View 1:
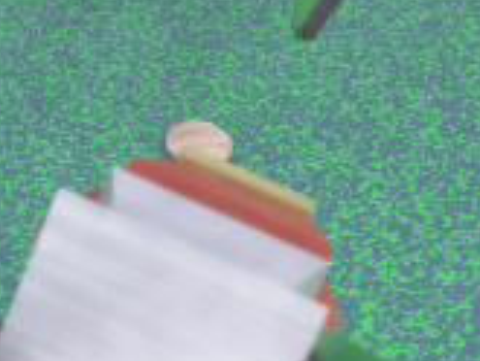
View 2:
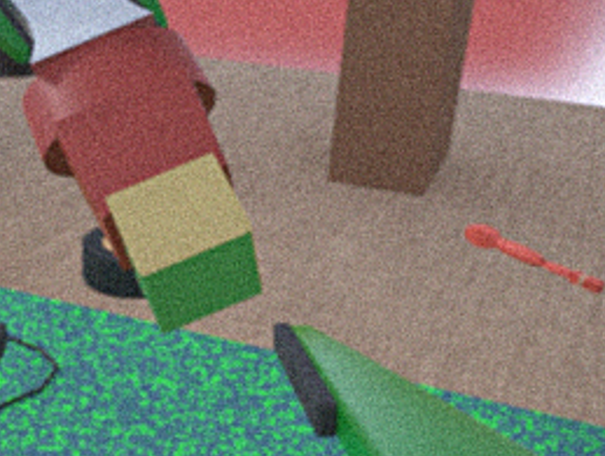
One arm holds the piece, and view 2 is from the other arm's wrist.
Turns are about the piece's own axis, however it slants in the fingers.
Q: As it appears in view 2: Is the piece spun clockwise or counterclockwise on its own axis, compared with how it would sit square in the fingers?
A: counterclockwise
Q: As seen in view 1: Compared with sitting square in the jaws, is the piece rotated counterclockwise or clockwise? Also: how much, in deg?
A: clockwise, 23°
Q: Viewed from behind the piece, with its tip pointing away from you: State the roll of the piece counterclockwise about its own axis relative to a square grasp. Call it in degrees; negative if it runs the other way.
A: -23
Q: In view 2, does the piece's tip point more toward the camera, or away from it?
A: toward
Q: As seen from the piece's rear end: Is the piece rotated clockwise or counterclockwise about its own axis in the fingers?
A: clockwise
